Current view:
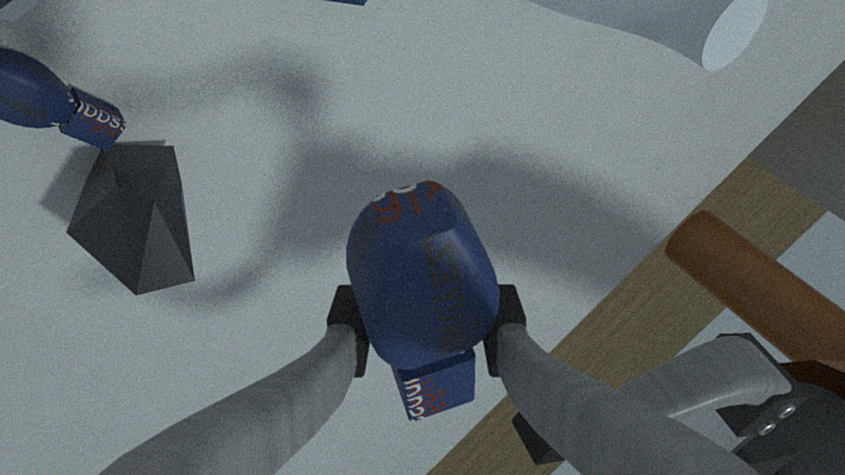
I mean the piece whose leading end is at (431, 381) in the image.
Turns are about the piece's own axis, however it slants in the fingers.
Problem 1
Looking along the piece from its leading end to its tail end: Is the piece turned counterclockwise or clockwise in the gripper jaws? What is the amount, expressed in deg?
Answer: clockwise, 19°
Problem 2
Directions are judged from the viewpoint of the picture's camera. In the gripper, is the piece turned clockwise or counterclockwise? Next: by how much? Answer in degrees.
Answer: counterclockwise, 19°
